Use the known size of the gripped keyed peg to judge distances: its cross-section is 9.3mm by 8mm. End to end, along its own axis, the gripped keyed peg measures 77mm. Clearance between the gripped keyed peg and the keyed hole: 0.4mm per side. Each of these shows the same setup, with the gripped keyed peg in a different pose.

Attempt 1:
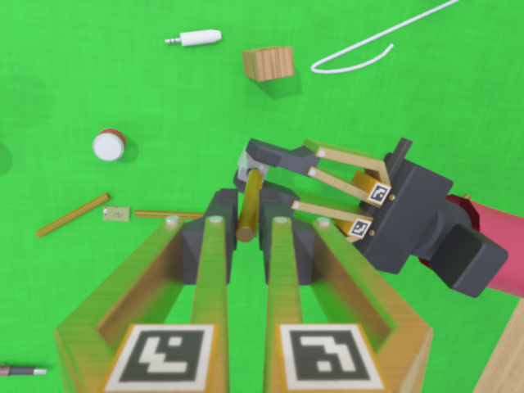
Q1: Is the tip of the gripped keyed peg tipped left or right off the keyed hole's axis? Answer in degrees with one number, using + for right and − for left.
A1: +4
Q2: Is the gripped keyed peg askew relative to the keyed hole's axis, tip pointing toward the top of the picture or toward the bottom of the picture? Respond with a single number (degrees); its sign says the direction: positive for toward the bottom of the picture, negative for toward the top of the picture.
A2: -5
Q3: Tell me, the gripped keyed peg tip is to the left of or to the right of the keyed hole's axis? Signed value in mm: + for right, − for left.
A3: +1.0
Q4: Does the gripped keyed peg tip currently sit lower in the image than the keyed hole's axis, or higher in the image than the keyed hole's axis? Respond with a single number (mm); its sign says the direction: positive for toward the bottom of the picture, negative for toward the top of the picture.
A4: -2.2
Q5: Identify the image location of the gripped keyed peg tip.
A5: (254, 174)
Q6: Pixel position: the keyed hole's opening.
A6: (253, 173)
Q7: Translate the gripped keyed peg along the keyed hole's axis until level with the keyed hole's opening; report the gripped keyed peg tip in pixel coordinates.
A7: (254, 170)

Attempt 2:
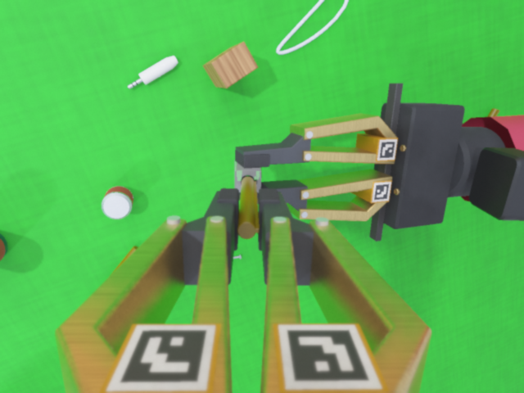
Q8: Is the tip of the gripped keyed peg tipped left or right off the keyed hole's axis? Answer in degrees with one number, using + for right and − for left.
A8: 0
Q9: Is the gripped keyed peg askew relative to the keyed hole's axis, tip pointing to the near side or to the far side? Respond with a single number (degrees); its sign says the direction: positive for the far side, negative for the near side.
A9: 0
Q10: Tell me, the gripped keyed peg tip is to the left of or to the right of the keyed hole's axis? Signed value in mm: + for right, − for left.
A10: 0.0
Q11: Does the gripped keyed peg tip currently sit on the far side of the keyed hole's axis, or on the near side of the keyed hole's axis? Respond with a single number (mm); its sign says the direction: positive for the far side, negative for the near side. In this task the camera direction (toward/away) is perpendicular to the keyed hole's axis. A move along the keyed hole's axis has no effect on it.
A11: 0.0
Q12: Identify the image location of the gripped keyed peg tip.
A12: (247, 182)
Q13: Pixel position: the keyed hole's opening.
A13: (247, 181)
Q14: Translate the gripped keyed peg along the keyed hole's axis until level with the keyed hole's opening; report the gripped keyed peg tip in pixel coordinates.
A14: (247, 181)

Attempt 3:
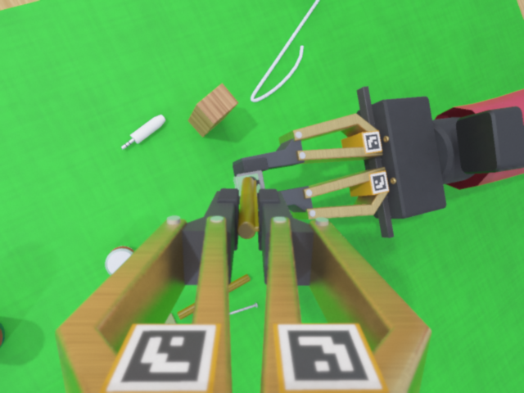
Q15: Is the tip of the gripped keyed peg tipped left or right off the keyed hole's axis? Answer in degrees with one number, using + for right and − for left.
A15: +3
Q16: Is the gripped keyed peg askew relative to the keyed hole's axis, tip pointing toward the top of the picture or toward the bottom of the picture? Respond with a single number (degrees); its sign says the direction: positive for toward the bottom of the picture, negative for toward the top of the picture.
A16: -18
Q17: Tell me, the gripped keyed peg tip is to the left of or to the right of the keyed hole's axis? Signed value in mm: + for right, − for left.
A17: -2.5
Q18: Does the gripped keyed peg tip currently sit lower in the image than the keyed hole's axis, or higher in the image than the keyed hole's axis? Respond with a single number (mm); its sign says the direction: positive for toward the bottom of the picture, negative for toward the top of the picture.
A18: -0.1
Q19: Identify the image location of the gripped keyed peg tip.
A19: (247, 182)
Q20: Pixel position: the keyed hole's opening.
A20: (251, 183)
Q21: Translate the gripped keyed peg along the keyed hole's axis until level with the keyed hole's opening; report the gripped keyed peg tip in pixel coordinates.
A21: (247, 183)

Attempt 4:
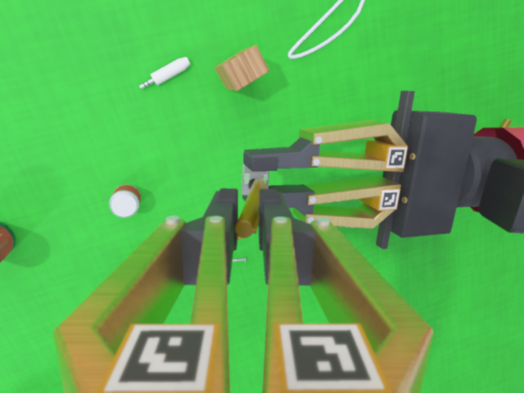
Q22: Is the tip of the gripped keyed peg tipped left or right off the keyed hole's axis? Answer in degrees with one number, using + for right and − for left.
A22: +4
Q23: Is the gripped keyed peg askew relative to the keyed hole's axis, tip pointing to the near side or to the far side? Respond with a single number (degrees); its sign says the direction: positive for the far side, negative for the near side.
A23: +1
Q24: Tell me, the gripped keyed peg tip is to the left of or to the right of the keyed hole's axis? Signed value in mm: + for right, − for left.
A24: +2.5
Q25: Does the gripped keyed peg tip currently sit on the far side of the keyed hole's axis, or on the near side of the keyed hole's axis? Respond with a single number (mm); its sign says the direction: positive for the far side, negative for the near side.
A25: -0.6
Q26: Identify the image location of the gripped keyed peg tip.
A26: (259, 184)
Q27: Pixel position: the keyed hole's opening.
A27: (255, 185)
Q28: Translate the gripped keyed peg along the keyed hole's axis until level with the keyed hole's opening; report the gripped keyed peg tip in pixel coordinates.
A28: (259, 184)

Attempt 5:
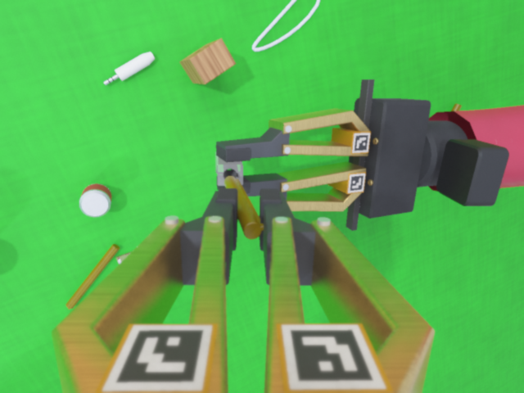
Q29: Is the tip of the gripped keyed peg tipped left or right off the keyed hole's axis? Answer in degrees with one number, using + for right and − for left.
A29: -6
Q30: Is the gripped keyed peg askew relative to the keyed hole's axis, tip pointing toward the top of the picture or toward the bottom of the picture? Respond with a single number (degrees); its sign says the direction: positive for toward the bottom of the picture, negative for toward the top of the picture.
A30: 0
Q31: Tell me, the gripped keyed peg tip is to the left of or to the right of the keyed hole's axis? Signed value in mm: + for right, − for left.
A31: -0.2
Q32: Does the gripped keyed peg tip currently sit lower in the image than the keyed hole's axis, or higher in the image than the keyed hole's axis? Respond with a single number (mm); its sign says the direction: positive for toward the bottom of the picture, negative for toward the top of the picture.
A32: +1.6
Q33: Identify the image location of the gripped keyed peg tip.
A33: (230, 181)
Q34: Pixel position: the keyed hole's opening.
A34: (230, 175)
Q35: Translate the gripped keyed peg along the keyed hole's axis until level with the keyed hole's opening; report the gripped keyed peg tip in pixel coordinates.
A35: (229, 177)
